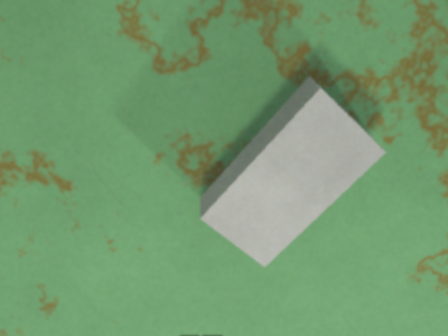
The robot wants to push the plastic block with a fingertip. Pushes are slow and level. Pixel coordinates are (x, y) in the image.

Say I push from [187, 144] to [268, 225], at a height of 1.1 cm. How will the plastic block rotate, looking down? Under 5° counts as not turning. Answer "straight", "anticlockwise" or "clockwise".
anticlockwise
